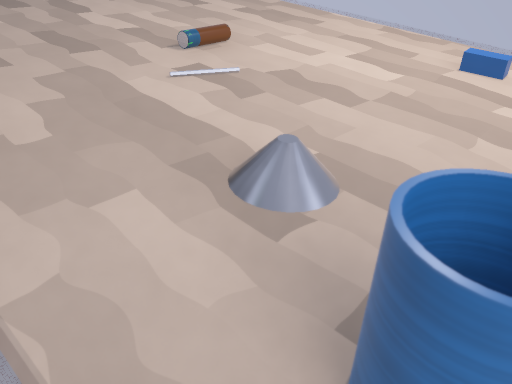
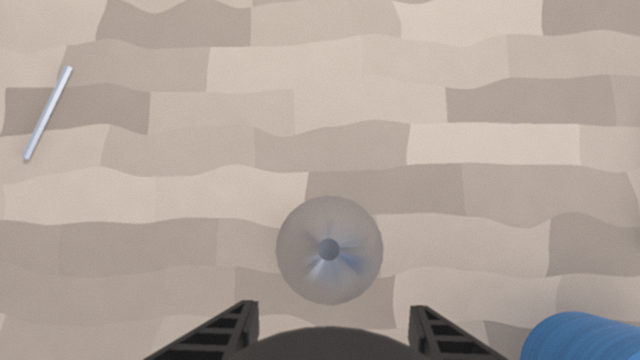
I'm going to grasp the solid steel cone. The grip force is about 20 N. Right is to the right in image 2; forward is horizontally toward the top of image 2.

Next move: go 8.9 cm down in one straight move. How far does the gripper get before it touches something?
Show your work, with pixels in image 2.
Path of the gripper's tip: [333, 319] to [333, 291]
Height above the table: 13.3 cm to 4.4 cm
Nothing is in the way.
Answer: All the way
